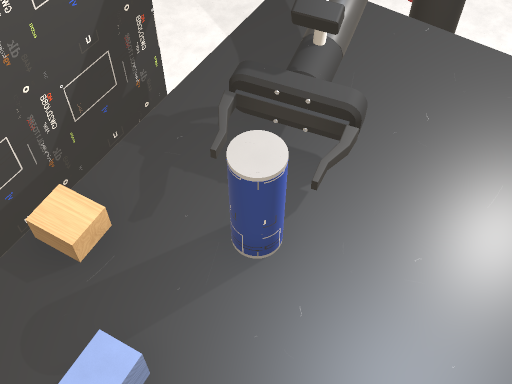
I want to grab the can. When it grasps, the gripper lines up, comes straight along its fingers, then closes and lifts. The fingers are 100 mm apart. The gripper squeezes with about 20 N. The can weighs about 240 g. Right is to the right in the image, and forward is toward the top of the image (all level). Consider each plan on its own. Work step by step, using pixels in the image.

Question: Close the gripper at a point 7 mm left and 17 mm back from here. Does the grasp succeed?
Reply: Open fingertips: [208, 168] and [305, 198]
Their height above the table: 65 mm
Way in: clear.
The fingers overlap it by 8 mm from their tips.
They only catch its edge, so the first finger pushes it aside.
Answer: No.

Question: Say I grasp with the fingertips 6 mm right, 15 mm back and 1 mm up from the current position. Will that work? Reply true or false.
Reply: Open fingertips: [221, 166] and [318, 197]
Their height above the table: 65 mm
Way in: clear.
The fingers overlap it by 2 mm from their tips.
They only catch its edge, so the first finger pushes it aside.
Answer: false

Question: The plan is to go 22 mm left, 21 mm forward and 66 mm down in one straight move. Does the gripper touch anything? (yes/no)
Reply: Path of the gripper's tip: [262, 169] to [241, 191]
Height above the table: 65 mm to -1 mm
After 40 mm, the body of the gripper hits the table at [236, 127].
Answer: yes
